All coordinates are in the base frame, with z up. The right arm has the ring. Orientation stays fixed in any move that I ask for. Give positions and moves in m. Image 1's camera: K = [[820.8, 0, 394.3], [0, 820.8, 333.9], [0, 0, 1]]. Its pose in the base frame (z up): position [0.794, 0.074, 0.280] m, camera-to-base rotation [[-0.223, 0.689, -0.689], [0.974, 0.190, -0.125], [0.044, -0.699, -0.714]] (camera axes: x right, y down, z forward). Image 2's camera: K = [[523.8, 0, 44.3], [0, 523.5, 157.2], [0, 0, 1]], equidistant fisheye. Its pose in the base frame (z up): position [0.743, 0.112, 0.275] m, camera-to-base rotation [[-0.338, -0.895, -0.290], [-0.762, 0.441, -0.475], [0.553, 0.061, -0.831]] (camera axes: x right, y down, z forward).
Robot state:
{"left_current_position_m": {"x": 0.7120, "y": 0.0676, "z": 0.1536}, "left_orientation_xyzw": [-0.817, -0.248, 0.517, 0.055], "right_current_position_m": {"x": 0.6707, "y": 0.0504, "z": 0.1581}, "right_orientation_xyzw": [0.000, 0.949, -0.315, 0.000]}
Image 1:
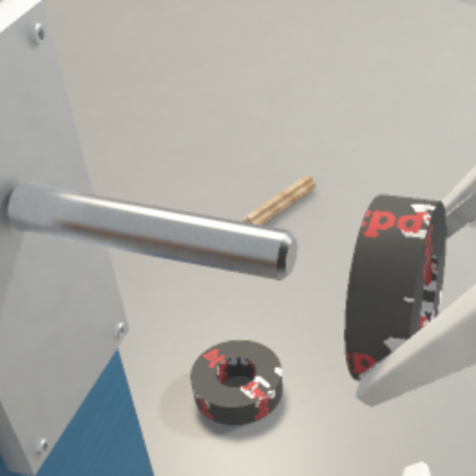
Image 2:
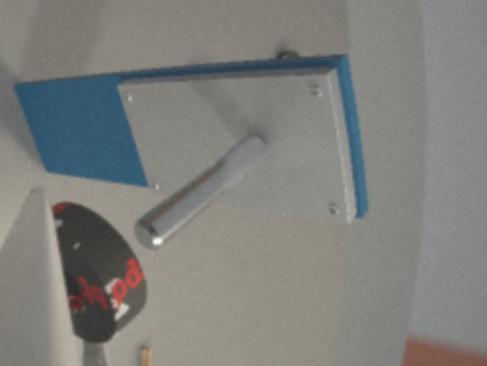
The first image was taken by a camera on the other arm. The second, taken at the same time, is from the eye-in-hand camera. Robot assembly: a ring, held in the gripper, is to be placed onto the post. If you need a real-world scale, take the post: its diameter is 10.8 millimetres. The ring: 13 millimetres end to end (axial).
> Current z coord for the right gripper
0.1581 m
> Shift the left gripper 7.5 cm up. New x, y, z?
{"x": 0.7120, "y": 0.0676, "z": 0.2286}
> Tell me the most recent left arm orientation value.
[-0.817, -0.248, 0.517, 0.055]
